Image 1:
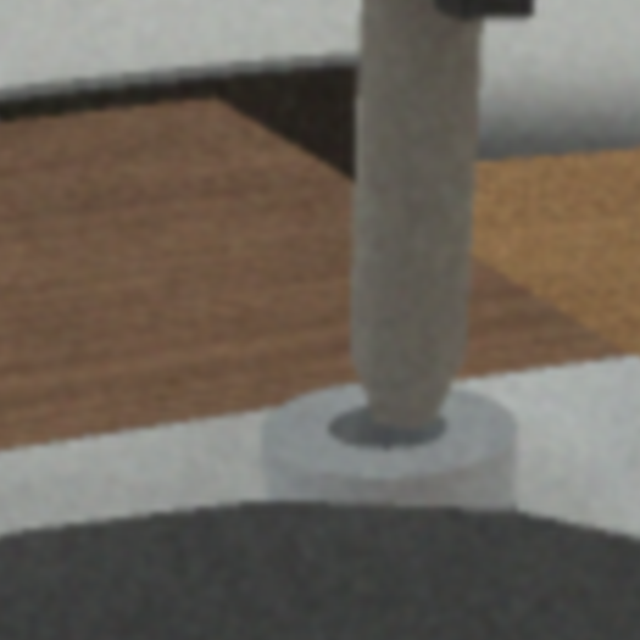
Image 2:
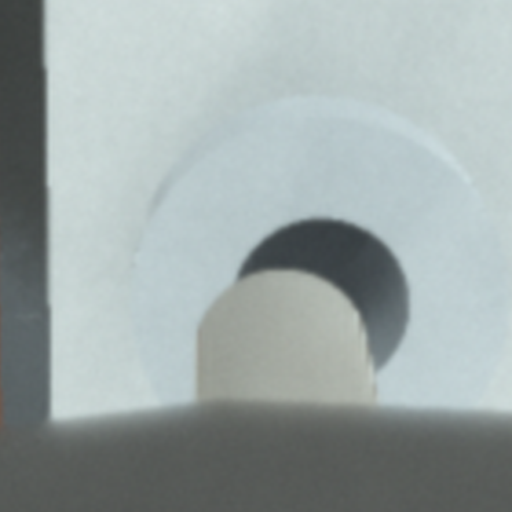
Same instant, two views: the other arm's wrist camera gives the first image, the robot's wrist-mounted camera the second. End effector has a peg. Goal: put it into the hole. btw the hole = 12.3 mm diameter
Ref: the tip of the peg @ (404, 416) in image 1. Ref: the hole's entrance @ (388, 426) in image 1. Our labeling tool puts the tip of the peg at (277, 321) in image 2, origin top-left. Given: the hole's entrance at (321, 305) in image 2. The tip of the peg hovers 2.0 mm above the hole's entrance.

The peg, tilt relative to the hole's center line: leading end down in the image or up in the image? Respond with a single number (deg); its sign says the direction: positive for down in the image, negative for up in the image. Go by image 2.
-4.1
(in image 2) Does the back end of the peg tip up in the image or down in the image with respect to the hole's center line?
down
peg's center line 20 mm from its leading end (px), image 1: (413, 219)
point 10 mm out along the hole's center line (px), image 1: (386, 332)
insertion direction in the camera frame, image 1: [0.04, 0.90, 0.43]
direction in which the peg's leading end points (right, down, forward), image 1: [-0.03, 0.92, 0.40]
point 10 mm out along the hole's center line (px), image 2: (327, 341)
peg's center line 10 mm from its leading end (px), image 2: (282, 369)
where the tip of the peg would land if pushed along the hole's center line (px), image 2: (277, 314)
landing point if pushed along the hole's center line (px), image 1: (404, 435)
